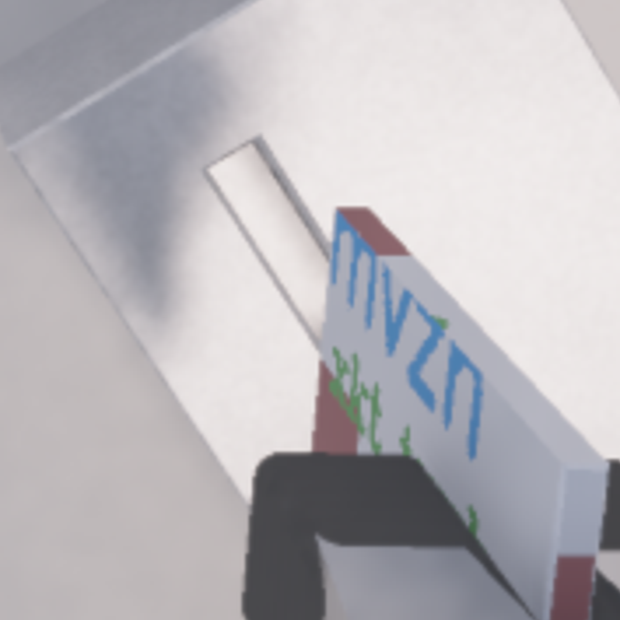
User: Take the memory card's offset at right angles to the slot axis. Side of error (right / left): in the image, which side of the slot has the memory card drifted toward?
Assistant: Left
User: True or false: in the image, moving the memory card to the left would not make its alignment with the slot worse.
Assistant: False
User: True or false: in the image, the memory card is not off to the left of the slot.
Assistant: False
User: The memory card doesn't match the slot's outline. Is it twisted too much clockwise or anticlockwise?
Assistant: clockwise
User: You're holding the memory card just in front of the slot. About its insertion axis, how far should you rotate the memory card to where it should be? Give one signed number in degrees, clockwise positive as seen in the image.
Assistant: -35°
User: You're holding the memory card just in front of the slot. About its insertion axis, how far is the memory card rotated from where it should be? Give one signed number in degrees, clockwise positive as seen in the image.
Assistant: +35°
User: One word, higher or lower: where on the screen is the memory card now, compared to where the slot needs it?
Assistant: higher
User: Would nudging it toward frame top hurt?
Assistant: Yes
